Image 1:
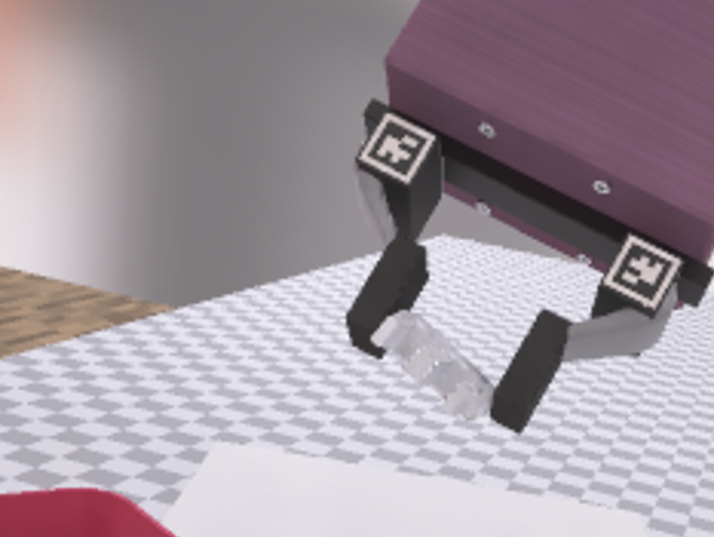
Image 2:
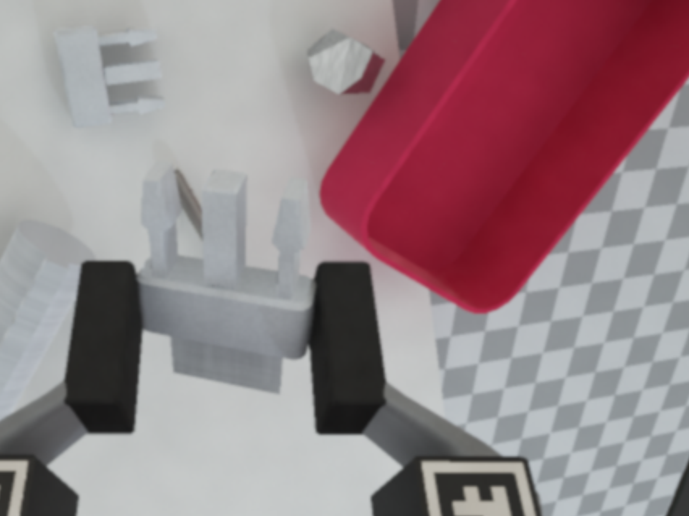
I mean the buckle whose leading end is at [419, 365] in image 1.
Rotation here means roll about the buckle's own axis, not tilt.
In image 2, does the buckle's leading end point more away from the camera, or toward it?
Toward
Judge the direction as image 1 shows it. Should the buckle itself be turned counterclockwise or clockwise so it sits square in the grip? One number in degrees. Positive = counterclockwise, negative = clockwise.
15
